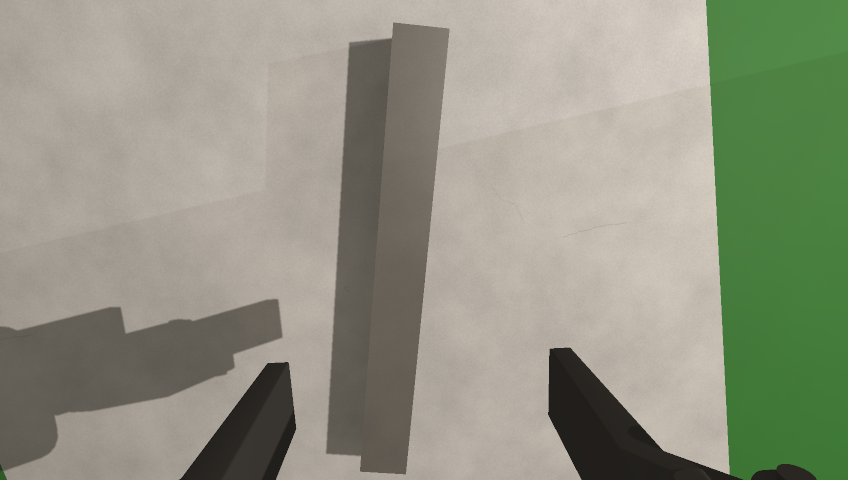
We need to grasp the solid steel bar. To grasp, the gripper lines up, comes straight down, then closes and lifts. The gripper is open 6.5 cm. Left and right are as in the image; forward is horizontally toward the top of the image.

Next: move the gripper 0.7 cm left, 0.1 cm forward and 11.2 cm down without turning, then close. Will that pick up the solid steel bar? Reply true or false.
true

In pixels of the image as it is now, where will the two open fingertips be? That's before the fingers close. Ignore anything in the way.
(335, 271) and (467, 265)

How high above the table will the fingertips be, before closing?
2.1 cm
